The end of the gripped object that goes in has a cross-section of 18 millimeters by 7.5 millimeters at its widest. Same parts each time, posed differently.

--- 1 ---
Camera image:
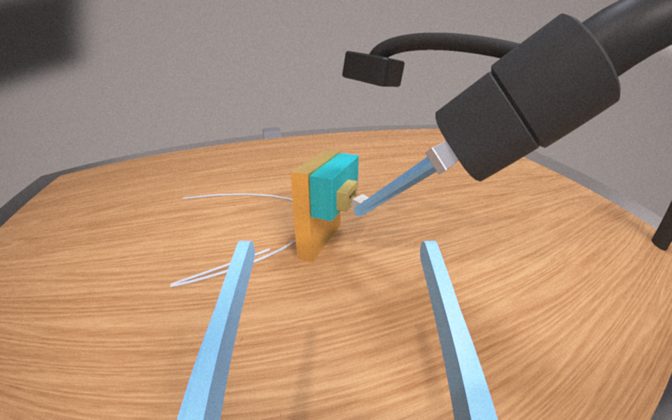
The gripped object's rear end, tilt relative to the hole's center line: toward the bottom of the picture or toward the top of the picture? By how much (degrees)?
down, 17.6°

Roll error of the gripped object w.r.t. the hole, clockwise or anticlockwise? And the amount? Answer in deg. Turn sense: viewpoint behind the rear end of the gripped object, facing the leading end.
clockwise, 4.0°

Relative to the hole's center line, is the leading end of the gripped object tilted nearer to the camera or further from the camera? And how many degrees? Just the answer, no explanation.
further, 9.6°

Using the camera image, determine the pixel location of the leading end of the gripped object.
(356, 199)

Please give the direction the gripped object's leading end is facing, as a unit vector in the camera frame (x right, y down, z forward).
[-0.77, -0.45, 0.45]

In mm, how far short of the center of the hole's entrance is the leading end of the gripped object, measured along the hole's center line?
3 mm

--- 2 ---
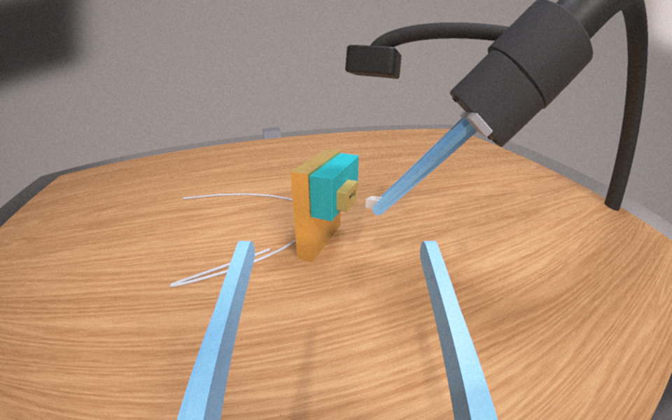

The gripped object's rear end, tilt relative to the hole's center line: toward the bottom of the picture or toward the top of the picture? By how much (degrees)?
up, 3.3°

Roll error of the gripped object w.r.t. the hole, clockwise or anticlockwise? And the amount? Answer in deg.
clockwise, 13.9°

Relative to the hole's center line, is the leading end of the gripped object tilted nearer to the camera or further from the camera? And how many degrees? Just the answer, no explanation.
further, 2.1°

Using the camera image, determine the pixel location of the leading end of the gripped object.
(368, 201)

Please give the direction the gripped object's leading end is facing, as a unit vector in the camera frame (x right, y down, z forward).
[-0.92, -0.11, 0.37]

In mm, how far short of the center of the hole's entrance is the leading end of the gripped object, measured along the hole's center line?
17 mm

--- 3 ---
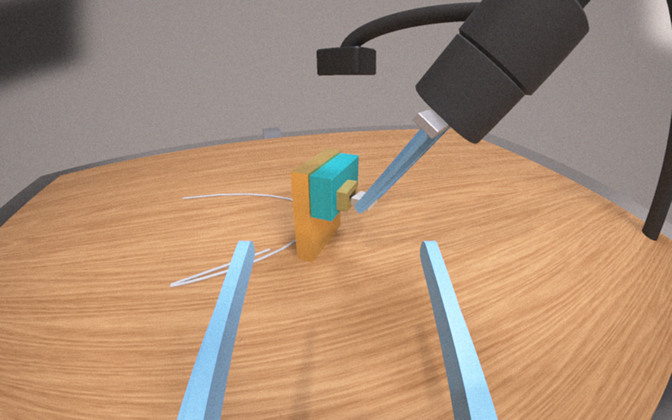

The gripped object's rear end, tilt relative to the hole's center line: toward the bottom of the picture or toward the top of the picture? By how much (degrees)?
down, 5.8°

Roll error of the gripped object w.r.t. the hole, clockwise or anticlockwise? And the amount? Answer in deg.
0.0°

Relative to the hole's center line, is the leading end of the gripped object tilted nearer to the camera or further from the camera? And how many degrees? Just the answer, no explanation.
further, 10.3°

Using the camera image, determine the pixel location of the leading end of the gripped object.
(355, 197)

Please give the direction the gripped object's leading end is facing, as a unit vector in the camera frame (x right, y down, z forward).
[-0.83, -0.26, 0.49]

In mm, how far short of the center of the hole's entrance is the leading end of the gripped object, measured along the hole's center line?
5 mm
